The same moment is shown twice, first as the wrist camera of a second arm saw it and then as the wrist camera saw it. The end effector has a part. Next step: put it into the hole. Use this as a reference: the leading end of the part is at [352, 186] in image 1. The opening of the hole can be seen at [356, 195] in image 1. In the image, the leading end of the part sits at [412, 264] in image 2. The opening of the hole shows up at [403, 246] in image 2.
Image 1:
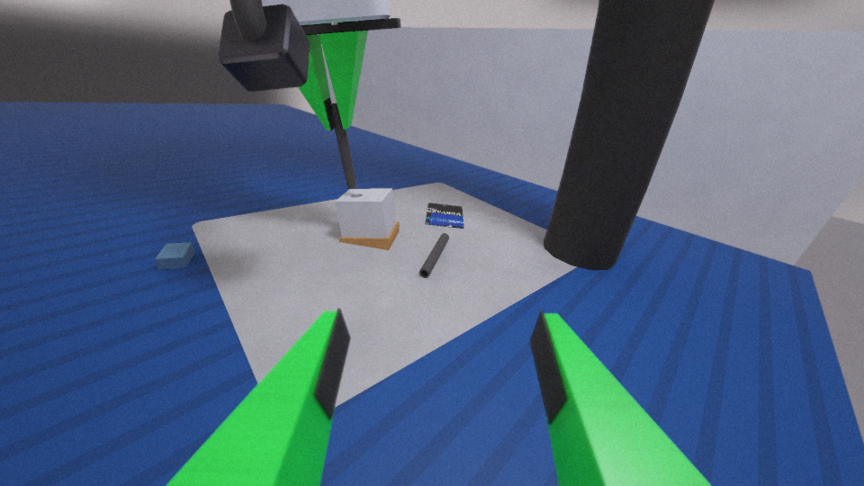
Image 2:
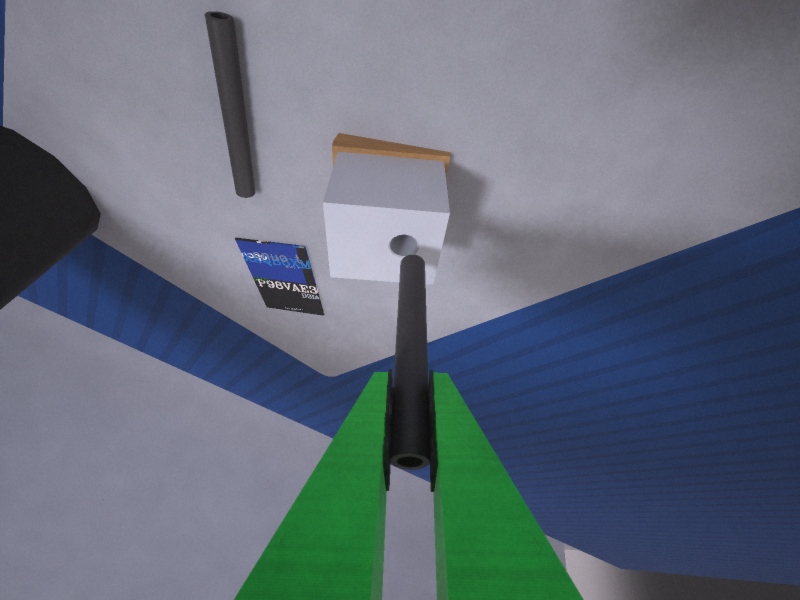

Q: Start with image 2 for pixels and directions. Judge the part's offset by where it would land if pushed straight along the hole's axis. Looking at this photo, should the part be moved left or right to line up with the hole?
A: It should be moved left.
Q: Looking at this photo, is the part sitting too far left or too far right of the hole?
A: It's sitting too far right.
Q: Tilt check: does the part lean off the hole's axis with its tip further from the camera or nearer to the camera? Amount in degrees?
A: Further, 7°
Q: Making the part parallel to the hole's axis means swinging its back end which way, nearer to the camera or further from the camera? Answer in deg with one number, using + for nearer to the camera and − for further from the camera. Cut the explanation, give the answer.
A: -7
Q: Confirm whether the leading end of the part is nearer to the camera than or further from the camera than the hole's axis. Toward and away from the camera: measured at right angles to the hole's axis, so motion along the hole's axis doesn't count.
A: Further
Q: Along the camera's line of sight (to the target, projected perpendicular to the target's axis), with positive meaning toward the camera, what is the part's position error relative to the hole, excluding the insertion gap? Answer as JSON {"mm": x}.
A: {"mm": -2.0}
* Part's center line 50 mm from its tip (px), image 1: [341, 134]
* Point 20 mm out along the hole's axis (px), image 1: [353, 175]
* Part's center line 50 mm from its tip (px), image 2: [411, 371]
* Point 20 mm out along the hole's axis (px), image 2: [402, 282]
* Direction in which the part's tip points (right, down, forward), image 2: [0.04, -0.68, 0.73]
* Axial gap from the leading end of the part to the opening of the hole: 8.3 mm
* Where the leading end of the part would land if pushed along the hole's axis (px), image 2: [412, 250]
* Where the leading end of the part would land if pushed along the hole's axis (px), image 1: [353, 194]
